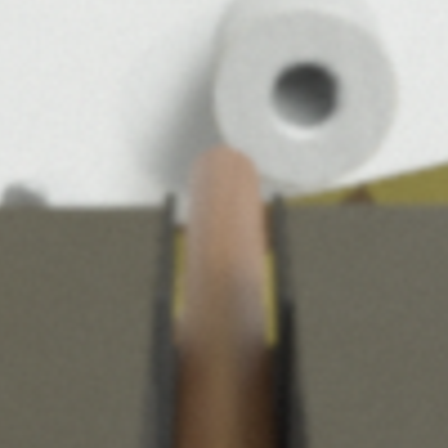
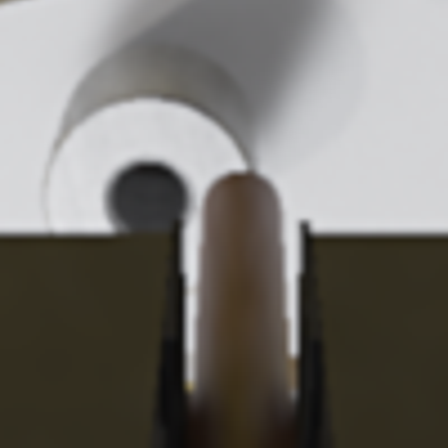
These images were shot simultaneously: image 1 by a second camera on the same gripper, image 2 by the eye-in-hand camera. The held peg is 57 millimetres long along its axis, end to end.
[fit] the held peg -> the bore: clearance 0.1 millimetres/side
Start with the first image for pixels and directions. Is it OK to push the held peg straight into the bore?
Not yet. Shift the held peg 7.0 mm right and 2.7 mm to the near side. Then slide it straight in.
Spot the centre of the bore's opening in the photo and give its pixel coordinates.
(304, 98)
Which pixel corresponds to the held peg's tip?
(224, 178)
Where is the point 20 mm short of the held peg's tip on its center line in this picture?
(224, 266)
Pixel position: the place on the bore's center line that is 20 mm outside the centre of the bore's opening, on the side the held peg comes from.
(316, 168)
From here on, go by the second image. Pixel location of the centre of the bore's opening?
(149, 200)
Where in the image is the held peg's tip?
(241, 206)
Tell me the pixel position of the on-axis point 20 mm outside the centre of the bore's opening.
(136, 293)
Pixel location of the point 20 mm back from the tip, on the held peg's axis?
(241, 309)
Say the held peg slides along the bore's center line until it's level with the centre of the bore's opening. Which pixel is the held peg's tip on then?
(241, 157)
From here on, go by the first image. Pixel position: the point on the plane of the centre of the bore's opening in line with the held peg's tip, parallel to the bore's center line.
(224, 136)
